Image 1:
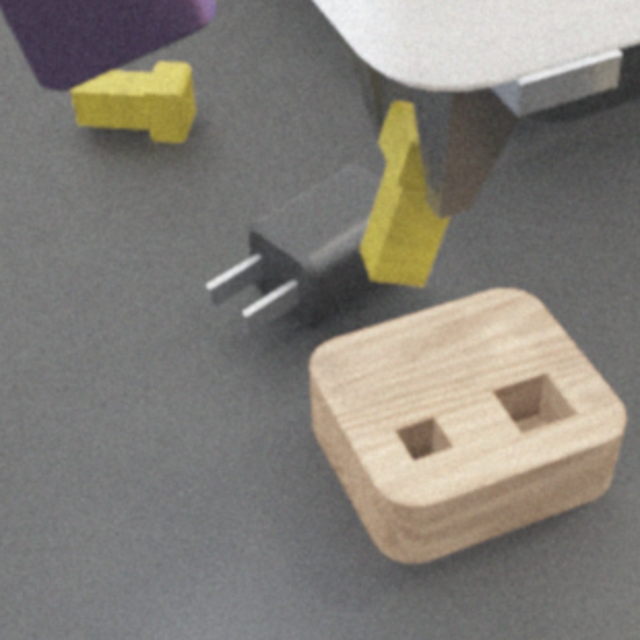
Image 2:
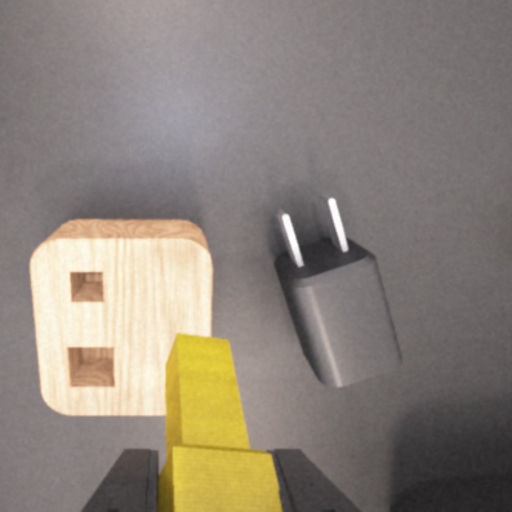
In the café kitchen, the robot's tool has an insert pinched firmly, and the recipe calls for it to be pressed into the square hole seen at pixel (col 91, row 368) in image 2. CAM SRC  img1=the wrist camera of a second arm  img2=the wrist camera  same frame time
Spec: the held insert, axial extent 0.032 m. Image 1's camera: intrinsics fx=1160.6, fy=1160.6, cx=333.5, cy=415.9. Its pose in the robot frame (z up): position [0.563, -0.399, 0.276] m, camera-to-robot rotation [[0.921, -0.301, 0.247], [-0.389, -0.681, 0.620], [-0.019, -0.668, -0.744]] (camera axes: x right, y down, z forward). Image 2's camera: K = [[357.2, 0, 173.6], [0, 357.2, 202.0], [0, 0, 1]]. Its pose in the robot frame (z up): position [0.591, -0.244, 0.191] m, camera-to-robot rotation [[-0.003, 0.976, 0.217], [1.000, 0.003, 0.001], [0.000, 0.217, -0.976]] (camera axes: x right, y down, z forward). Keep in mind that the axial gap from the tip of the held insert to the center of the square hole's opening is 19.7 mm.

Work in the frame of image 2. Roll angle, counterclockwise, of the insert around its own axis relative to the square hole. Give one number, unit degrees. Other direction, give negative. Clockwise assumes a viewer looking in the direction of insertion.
-13
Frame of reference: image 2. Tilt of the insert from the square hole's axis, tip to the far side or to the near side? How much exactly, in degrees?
Near side, 18°
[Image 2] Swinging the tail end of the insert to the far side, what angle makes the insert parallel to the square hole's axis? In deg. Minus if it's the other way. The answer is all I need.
-18
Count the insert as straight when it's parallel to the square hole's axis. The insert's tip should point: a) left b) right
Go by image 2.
b
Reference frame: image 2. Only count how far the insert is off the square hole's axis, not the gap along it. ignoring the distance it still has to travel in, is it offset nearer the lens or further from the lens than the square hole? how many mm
nearer the lens, 23.4 mm
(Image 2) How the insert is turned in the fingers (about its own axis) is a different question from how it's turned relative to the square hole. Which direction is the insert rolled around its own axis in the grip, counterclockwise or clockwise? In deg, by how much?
Clockwise, 14°
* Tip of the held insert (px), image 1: (391, 269)
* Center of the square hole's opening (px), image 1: (534, 401)
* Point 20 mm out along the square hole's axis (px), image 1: (545, 329)
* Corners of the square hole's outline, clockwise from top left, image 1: (491, 389), (546, 371), (578, 413), (521, 432)
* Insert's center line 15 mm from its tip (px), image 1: (413, 204)
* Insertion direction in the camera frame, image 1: [0.02, 0.67, 0.74]
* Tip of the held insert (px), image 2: (195, 351)
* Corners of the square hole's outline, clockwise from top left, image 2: (67, 348), (113, 348), (114, 387), (70, 387)
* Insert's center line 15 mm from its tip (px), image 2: (203, 424)
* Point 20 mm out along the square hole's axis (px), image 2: (71, 427)
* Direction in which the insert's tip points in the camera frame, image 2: [-0.04, -0.52, 0.85]
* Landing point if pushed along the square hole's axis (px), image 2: (191, 305)
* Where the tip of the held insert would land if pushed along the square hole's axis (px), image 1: (389, 340)
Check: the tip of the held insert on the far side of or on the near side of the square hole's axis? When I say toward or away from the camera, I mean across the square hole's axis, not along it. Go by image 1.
Far side
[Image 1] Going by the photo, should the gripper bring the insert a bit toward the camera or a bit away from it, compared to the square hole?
A bit toward the camera, 14.1 mm.
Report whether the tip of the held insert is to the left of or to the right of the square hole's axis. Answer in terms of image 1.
Left
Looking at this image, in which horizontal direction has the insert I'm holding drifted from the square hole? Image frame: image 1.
To the left.
